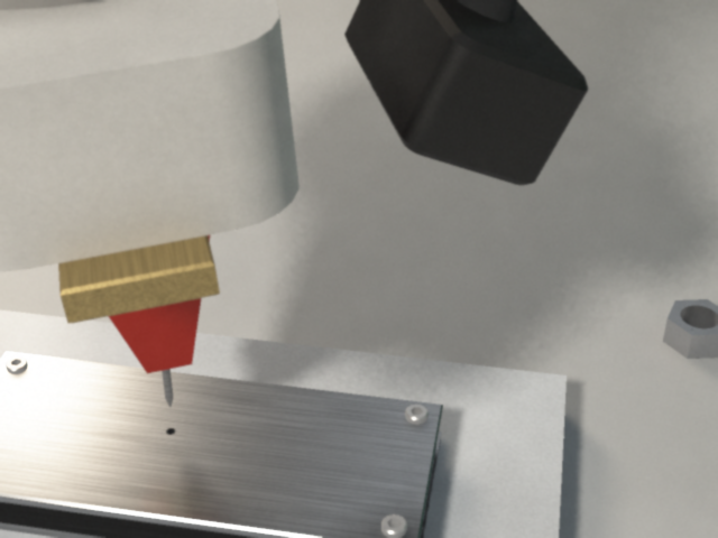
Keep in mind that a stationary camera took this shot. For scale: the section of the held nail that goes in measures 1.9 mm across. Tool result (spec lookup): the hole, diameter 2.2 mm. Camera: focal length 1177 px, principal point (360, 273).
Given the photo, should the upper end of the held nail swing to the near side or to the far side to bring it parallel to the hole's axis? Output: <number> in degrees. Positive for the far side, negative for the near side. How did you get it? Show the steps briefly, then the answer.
If it were straight, the held nail would be seen about 49° from end-on
It's seen about 49° from end-on
Its upper end leans 49 - 49 = 0°
Answer: 0

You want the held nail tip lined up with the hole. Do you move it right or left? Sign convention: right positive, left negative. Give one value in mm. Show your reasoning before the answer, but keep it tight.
Leading end at (170, 407), hole at (170, 431)
Gap along the axis ≈ 6.6 mm
Pushed straight in, it lands at (172, 428)
Its miss has a component of 2.4 px right
Scale that way ≈ 4.47 px/mm
Offset = 2.4 / 4.47 = 0.5 mm
Answer: -0.5

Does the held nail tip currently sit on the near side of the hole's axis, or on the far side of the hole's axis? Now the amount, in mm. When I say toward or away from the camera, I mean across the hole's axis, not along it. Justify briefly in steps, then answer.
Leading end at (170, 407), hole at (170, 431)
Gap along the axis ≈ 6.6 mm
Pushed straight in, it lands at (172, 428)
Its miss has a component of 2.2 px to the far side
Scale that way ≈ 2.99 px/mm
Offset = 2.2 / 2.99 = 0.7 mm
Answer: Far side, 0.7 mm

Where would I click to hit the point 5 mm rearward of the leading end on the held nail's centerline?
(168, 390)

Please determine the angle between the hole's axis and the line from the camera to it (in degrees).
48°

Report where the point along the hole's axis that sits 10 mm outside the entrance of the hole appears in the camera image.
(166, 398)

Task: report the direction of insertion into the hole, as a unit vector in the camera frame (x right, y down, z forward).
[-0.01, 0.82, 0.58]

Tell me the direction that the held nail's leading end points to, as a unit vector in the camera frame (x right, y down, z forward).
[-0.01, 0.82, 0.58]

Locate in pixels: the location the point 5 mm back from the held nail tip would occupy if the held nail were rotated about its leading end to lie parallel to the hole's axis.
(168, 390)
